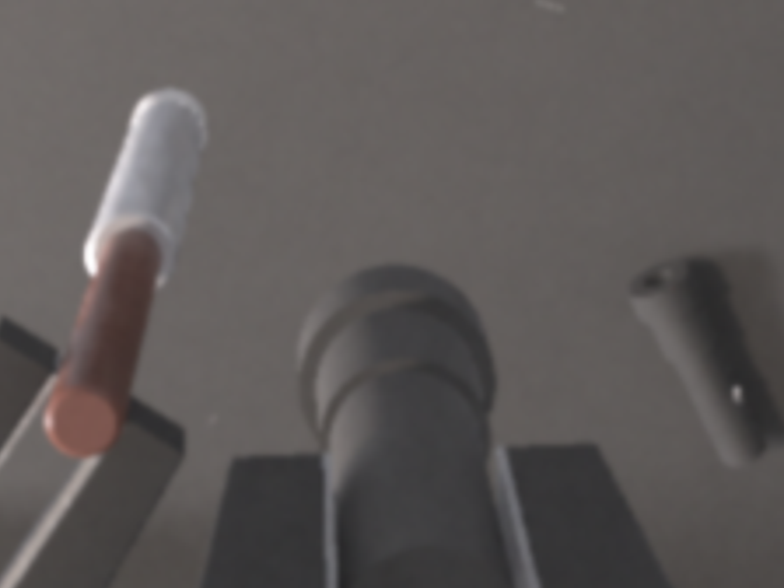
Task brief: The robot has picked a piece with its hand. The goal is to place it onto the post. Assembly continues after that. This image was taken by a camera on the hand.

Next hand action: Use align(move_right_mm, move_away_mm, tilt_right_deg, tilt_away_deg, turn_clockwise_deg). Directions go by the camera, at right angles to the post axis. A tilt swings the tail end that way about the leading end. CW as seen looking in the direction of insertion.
align(-32.1, 13.0, 0, 0, 0)
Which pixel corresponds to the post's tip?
(83, 423)
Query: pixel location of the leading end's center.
(393, 355)
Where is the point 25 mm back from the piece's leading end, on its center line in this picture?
(405, 442)
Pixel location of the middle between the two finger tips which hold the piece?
(415, 512)
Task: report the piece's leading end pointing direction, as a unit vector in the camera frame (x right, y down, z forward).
[-0.03, -0.21, 0.98]
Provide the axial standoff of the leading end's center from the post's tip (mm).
6.1
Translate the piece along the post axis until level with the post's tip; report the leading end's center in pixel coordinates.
(391, 336)
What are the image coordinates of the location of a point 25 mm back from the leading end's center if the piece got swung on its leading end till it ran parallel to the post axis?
(404, 442)
